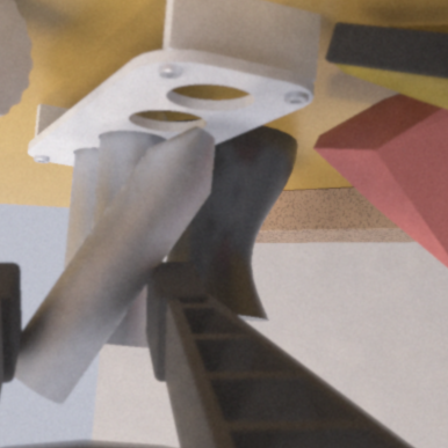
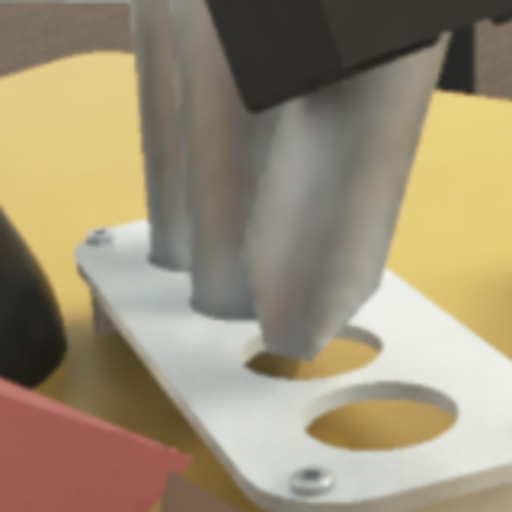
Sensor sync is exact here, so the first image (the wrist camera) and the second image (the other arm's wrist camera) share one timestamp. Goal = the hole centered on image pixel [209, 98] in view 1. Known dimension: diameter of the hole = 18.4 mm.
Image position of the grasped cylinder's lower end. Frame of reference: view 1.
(205, 133)
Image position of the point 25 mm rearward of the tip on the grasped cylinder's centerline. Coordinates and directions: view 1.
(142, 223)
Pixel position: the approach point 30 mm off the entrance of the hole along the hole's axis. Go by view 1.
(197, 239)
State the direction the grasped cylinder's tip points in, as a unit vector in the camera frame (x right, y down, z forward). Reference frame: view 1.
[0.57, -0.82, -0.04]
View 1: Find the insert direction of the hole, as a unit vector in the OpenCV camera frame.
[0.09, -0.99, 0.08]
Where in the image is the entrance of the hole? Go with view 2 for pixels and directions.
(379, 414)
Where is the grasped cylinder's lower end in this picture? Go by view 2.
(287, 356)
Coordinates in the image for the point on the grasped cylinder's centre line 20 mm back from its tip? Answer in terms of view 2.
(330, 194)
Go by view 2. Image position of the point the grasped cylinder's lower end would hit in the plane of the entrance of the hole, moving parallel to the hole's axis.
(290, 383)
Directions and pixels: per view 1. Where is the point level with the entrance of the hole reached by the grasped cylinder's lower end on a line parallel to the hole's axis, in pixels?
(206, 117)
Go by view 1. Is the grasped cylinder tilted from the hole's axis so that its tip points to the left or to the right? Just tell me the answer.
right
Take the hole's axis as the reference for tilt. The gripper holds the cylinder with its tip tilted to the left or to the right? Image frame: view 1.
The tip is tilted to the right.
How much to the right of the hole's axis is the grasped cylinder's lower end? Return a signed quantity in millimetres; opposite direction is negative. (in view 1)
0
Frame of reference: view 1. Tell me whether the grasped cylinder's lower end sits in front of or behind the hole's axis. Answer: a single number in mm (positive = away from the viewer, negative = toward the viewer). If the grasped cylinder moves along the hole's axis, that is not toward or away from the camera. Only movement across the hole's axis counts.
15
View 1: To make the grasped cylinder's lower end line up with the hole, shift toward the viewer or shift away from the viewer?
toward
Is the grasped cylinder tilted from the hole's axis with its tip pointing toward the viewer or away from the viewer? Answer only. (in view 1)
toward
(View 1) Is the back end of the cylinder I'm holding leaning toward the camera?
No.
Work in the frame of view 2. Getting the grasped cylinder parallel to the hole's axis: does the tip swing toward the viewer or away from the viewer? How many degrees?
25° away
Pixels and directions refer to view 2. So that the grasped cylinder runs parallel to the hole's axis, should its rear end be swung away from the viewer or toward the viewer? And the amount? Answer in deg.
25° toward
